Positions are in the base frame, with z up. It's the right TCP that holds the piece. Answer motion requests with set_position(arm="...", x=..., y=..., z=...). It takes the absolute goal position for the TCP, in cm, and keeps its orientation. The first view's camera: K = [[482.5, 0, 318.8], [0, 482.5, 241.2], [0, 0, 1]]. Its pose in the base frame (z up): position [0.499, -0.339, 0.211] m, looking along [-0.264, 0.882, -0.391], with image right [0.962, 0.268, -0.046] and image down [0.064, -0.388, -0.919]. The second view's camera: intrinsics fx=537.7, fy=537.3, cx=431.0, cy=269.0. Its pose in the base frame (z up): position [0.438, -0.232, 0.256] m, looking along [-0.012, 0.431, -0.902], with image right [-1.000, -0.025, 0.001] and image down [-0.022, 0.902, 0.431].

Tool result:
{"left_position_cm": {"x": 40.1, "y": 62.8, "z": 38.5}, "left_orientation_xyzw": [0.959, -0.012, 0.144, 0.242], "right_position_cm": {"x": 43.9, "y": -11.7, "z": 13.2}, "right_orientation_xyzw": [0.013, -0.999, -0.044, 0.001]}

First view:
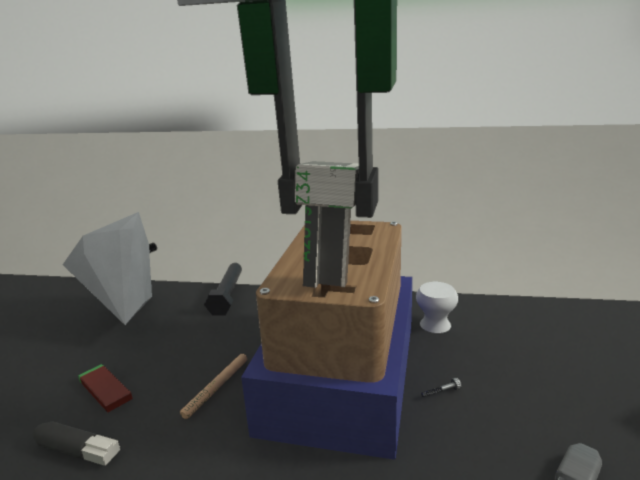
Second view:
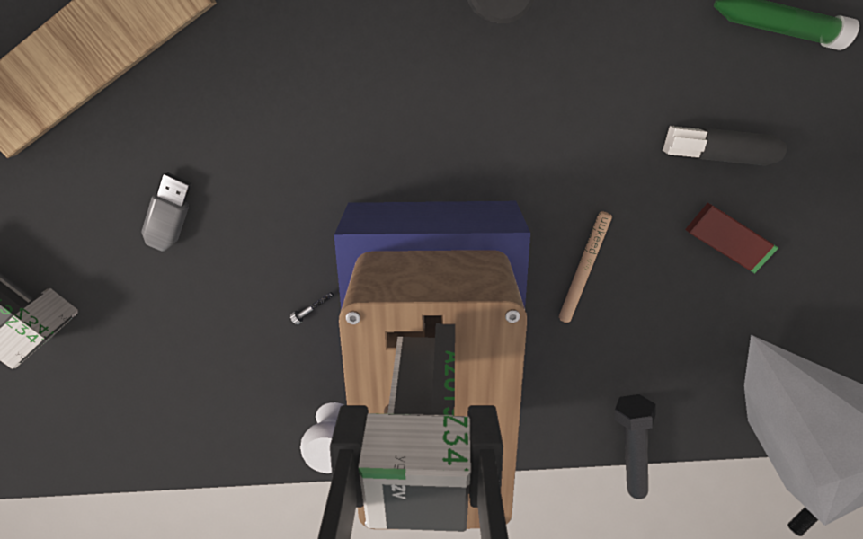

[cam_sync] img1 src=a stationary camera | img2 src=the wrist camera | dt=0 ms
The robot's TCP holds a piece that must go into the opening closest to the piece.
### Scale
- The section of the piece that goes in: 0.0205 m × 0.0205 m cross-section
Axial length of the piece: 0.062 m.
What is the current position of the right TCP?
{"x": 43.9, "y": -11.7, "z": 13.2}
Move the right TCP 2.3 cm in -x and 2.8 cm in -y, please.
set_position(arm="right", x=41.6, y=-14.5, z=13.2)
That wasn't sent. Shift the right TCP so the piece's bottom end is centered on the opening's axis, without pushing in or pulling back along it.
set_position(arm="right", x=44.3, y=-11.7, z=13.2)
